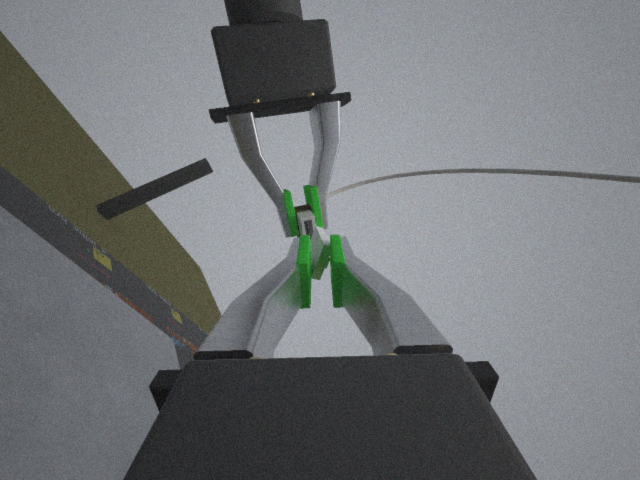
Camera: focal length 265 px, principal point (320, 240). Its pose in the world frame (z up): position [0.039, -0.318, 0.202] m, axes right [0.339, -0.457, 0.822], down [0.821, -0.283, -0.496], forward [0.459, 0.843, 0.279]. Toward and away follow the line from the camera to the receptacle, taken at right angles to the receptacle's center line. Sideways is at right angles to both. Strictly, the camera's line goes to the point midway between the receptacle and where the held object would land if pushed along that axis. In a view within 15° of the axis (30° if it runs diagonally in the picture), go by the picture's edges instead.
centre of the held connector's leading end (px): (313, 240)
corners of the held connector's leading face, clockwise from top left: (315, 225), (322, 227), (312, 255), (305, 253)
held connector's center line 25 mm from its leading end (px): (320, 258)
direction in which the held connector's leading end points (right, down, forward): [-0.17, -0.41, 0.90]
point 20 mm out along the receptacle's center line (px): (317, 246)
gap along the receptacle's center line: 12 mm
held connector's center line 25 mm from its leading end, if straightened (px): (324, 258)
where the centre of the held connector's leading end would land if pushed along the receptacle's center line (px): (309, 234)
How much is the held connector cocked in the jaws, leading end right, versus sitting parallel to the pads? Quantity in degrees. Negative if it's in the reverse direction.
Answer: -9
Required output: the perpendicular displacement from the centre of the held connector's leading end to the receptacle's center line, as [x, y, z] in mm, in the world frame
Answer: [0.0, 0.0, 0.0]
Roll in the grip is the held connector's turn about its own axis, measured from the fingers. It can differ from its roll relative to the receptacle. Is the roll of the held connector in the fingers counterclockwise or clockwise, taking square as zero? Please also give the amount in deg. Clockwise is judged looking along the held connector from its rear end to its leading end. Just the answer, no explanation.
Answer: clockwise, 21°
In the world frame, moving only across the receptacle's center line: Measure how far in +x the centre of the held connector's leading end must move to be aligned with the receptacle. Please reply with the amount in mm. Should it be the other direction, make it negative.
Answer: 0
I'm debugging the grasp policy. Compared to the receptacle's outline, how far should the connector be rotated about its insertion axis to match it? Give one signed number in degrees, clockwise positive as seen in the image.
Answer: -27°
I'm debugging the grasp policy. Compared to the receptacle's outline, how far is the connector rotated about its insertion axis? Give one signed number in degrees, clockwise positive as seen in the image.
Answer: 27°
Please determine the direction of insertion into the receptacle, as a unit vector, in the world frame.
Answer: [0.00, 0.97, 0.23]
